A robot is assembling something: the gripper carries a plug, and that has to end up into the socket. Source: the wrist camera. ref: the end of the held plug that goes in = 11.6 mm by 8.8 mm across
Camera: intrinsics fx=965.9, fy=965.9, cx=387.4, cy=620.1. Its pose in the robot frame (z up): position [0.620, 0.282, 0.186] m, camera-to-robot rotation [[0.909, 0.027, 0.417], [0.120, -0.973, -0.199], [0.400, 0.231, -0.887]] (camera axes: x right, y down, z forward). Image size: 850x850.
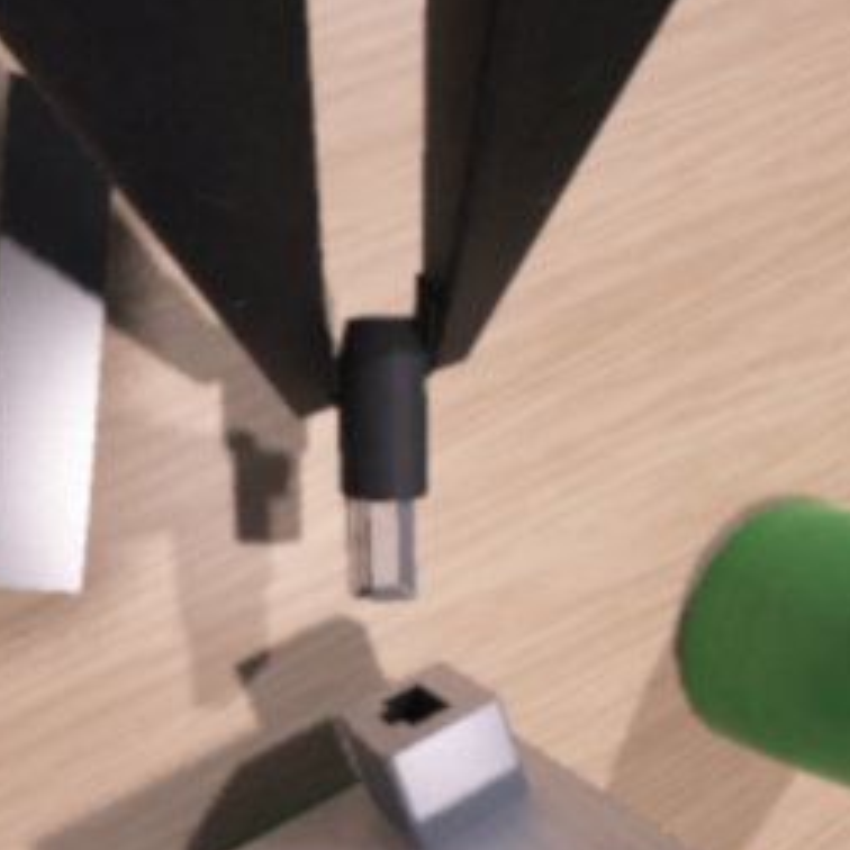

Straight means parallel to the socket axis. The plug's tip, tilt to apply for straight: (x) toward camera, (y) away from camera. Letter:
y

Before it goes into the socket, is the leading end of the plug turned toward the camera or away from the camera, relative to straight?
toward

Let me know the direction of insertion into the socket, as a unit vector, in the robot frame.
[0.46, -0.89, 0.00]

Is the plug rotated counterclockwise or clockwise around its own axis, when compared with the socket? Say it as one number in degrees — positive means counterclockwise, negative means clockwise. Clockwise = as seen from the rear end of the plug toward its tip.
-11

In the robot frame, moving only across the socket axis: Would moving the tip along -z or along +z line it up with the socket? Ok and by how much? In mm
1 mm +z

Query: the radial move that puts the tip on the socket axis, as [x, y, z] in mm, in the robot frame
[-1.7, -0.9, 0.5]

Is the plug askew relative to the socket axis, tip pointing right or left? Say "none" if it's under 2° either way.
Left

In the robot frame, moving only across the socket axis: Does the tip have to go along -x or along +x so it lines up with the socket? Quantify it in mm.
2 mm -x
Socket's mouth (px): (415, 704)
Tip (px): (386, 593)
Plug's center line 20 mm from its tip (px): (382, 461)
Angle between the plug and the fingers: 59°
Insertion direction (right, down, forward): [0.32, 0.87, 0.37]
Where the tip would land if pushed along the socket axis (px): (423, 698)
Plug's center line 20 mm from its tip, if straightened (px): (342, 472)
